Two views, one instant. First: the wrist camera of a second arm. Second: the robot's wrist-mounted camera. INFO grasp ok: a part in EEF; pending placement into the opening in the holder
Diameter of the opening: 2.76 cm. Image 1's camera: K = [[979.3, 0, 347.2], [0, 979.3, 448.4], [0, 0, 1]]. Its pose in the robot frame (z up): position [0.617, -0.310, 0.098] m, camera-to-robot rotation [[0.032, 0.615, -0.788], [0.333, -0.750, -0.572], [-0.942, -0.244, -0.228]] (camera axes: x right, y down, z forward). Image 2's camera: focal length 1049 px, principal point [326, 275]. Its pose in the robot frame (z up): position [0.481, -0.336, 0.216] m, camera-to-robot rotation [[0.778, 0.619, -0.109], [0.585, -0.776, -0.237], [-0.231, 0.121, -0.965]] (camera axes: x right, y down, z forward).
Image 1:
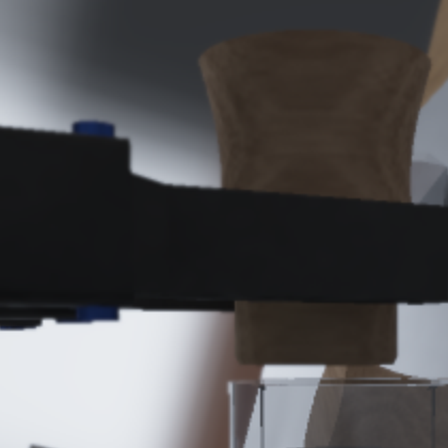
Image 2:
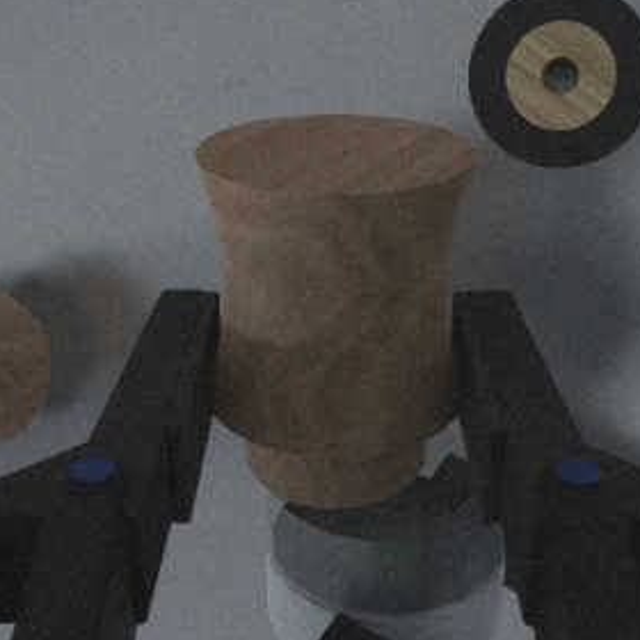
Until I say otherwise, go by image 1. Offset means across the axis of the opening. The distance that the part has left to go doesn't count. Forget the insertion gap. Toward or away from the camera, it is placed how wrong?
Too far away from the camera
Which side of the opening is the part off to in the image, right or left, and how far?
Left, 5.0 mm
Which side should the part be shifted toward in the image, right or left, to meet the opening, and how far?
Right, 5.0 mm
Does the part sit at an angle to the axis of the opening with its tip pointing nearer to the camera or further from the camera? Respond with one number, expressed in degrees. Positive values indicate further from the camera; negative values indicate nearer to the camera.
0.0
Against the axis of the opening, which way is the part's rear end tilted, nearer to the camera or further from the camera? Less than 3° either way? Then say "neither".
neither
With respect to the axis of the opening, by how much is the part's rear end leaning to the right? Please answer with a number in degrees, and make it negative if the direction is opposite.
0.0
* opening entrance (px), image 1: [347, 381]
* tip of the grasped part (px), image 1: [316, 364]
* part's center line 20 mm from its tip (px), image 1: [316, 240]
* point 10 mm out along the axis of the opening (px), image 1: [347, 317]
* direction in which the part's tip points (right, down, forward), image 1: [0.00, 0.99, 0.11]
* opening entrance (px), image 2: [387, 465]
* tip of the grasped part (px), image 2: [335, 457]
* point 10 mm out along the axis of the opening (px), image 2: [388, 407]
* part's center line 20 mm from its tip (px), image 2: [335, 336]
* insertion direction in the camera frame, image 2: [0.00, 0.92, 0.39]
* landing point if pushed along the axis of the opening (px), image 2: [335, 472]
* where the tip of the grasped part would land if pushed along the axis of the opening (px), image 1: [316, 380]
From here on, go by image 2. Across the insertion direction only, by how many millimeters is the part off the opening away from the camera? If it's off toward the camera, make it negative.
-2.1 mm
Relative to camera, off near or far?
Near
